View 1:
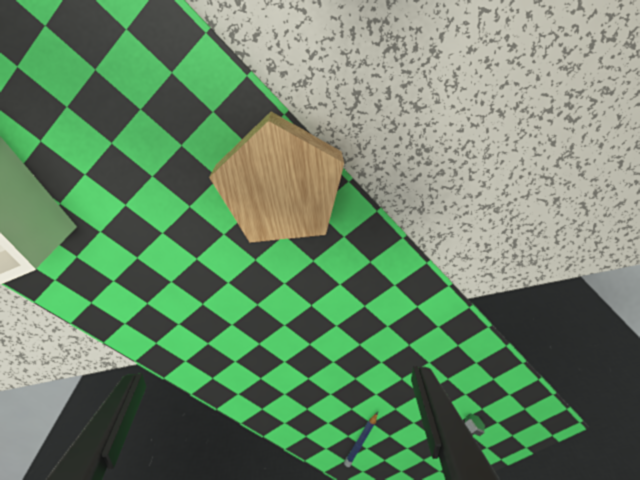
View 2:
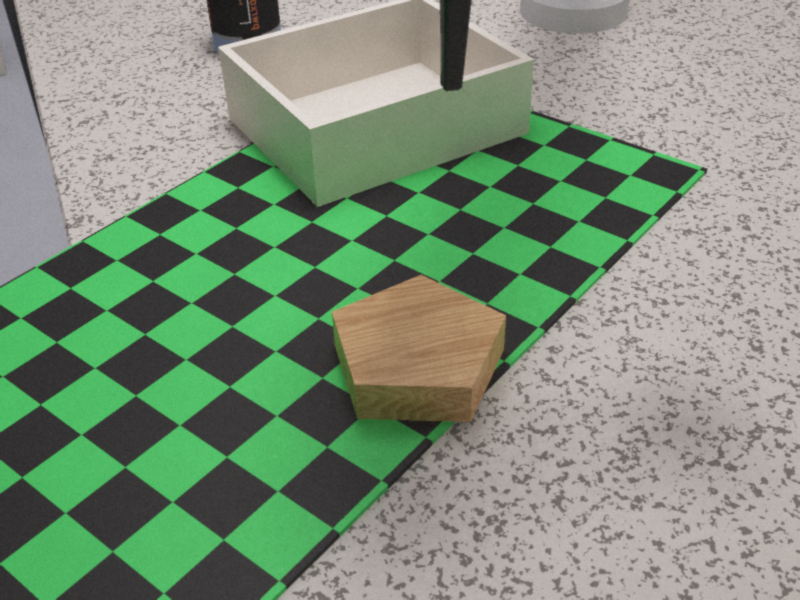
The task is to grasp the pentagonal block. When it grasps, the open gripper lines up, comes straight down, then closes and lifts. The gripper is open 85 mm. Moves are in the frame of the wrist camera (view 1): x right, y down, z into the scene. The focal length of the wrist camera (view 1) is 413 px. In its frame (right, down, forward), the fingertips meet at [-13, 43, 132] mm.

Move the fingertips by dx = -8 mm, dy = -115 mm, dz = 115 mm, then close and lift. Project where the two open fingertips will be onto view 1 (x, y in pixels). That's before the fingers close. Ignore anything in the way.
[213, 120] and [356, 119]

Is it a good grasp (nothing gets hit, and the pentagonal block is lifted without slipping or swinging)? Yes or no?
No
